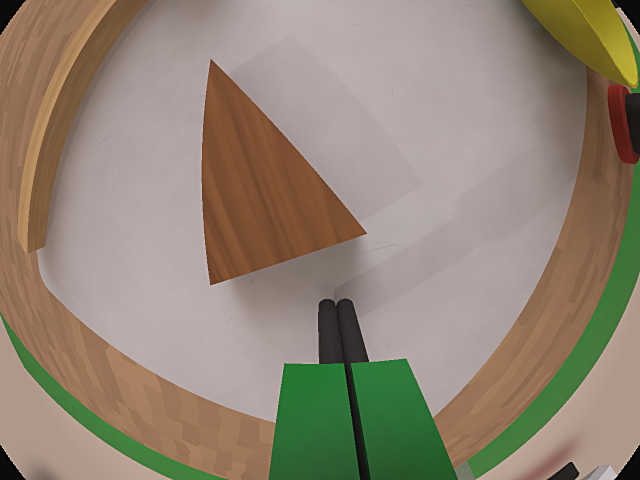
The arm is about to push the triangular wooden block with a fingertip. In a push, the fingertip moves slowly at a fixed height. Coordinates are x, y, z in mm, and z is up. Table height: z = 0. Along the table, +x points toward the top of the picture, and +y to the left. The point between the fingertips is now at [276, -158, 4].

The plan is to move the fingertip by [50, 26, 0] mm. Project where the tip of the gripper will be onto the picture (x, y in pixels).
[275, 211]

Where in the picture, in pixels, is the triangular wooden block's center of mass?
[259, 188]

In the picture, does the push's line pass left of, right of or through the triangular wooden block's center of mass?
Through it

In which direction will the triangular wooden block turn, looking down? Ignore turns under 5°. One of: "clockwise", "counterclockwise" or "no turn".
no turn
